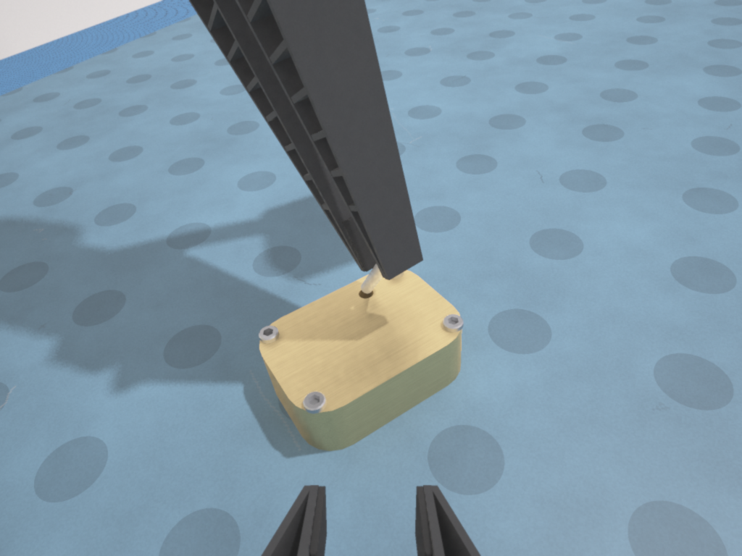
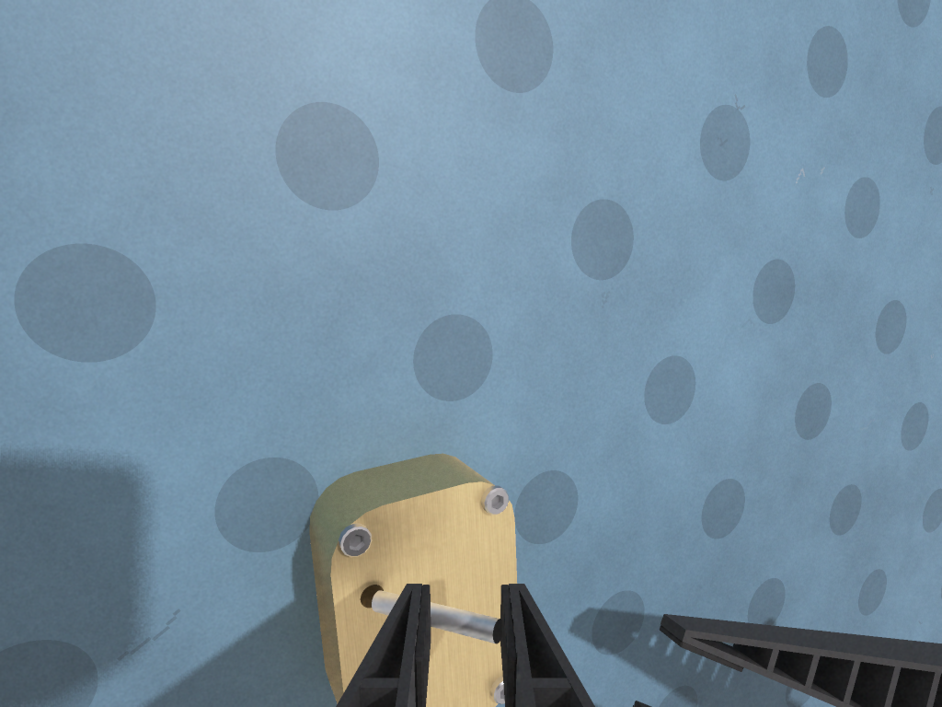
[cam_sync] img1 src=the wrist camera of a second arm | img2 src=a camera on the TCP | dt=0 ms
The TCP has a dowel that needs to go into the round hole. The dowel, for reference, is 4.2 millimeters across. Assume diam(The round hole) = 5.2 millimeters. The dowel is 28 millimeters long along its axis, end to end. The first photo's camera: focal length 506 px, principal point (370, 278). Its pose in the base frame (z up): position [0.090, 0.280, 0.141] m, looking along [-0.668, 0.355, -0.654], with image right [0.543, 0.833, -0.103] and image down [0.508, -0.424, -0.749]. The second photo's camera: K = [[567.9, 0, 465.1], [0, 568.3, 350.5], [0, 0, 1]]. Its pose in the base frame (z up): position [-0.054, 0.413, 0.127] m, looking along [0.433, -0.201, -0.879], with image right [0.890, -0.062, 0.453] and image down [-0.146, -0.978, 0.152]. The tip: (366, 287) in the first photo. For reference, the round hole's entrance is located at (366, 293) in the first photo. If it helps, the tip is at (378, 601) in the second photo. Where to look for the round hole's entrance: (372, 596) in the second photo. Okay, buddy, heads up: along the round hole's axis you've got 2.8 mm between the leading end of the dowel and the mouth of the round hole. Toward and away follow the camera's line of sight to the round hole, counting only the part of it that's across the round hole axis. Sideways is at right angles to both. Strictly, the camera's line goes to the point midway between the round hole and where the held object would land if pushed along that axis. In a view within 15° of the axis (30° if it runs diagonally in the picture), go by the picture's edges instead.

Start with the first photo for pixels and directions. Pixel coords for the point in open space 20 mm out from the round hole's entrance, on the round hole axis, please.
(359, 248)

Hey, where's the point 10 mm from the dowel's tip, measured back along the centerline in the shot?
(374, 276)

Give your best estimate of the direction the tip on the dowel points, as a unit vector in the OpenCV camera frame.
[-0.28, 0.39, 0.88]

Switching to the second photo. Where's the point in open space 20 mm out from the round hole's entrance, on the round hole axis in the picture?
(406, 655)

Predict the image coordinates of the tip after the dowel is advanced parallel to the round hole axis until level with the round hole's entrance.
(374, 594)

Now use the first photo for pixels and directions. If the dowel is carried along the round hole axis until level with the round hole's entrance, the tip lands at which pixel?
(367, 293)

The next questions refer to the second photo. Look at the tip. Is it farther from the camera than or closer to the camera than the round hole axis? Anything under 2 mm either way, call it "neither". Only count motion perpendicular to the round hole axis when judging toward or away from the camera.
neither

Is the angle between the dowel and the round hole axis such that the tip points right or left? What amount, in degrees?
left, 32°

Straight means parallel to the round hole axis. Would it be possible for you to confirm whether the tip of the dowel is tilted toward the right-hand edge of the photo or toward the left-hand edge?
It is tilted toward the left-hand edge.
